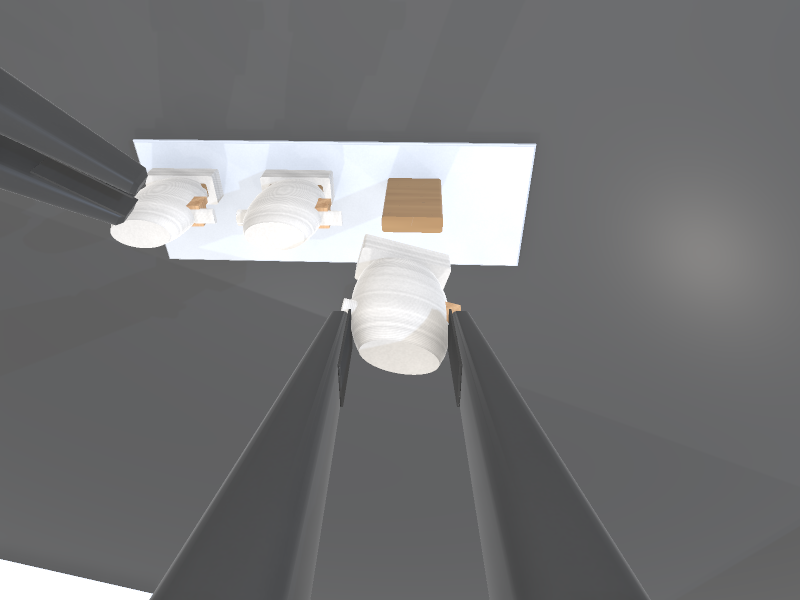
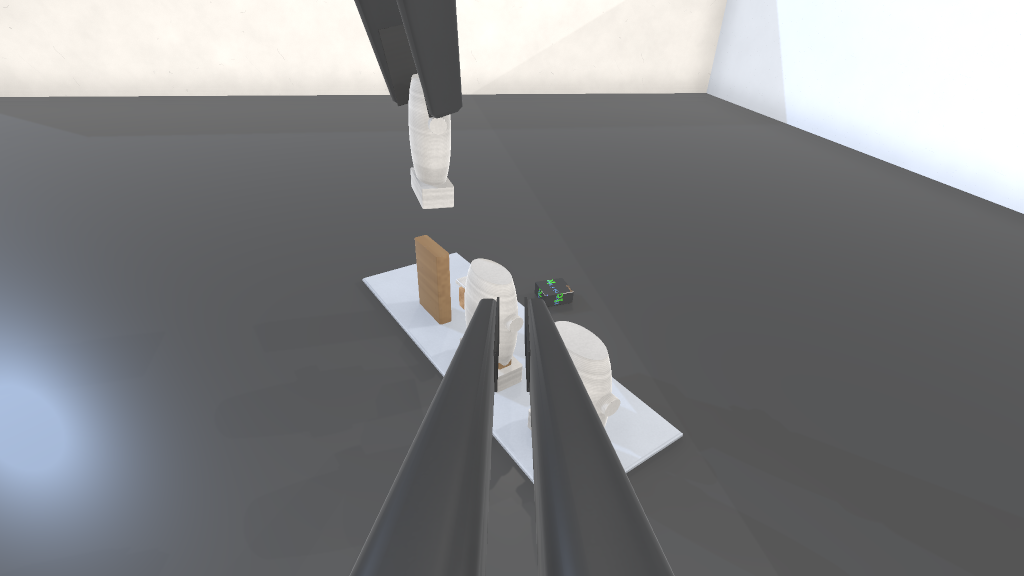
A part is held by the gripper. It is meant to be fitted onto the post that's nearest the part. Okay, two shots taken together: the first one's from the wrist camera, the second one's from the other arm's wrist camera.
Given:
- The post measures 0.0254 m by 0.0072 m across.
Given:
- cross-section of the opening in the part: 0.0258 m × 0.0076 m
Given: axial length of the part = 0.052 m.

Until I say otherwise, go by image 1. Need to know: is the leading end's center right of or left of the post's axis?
left
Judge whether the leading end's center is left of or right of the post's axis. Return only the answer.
left
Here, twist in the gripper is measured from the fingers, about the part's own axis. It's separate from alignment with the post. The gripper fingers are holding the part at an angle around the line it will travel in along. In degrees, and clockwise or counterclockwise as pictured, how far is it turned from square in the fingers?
16 degrees, clockwise
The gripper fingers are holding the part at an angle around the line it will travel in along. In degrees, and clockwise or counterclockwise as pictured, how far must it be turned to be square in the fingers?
16 degrees, counterclockwise
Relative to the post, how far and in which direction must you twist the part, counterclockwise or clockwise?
Twist it 16° counterclockwise.
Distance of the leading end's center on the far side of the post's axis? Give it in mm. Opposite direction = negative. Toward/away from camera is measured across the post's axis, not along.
0.5
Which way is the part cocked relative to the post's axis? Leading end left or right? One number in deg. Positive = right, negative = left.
-1
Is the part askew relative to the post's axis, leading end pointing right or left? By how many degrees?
left, 1 degree
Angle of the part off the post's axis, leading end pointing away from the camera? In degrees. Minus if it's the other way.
-2
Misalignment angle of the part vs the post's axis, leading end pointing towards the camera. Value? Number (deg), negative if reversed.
2
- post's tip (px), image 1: (412, 224)
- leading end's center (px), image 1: (403, 259)
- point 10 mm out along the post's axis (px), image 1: (411, 236)
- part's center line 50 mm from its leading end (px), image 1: (399, 352)
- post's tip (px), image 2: (431, 245)
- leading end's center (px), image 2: (431, 196)
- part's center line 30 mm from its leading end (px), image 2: (429, 131)
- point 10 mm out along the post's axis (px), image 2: (430, 227)
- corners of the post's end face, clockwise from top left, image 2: (413, 237), (426, 234), (450, 253), (436, 257)
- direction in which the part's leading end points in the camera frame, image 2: [-0.05, 0.87, 0.49]
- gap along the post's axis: 27.1 mm
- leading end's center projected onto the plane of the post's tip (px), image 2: (434, 247)
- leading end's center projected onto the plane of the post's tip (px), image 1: (405, 225)
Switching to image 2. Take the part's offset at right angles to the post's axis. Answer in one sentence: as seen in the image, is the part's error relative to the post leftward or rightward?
Its error is rightward.
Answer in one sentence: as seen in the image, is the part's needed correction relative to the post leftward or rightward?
Its needed correction is leftward.
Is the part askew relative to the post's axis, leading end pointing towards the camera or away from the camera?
towards
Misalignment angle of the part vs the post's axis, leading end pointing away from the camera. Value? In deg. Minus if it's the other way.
-2
